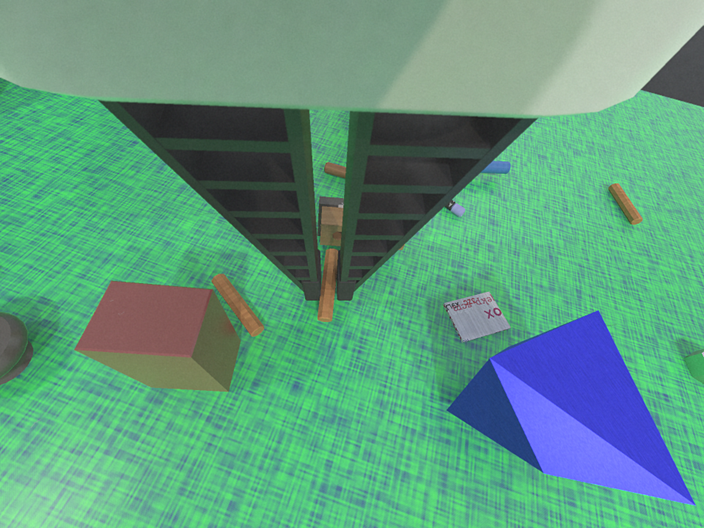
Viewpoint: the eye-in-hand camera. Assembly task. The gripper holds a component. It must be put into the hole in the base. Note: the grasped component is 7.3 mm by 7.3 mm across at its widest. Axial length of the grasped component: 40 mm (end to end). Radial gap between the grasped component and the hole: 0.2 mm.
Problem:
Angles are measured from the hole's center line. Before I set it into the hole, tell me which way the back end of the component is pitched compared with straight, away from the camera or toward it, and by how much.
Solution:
Away from the camera by 7°

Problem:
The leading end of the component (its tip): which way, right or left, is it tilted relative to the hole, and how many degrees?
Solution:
Right, 4°

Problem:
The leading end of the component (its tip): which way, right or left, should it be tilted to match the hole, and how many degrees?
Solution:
Left, 4°

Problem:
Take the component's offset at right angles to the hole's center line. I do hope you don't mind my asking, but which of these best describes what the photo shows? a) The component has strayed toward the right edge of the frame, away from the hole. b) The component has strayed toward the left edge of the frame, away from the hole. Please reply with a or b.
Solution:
b

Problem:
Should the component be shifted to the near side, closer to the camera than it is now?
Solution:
Yes

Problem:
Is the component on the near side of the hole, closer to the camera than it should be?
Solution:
No
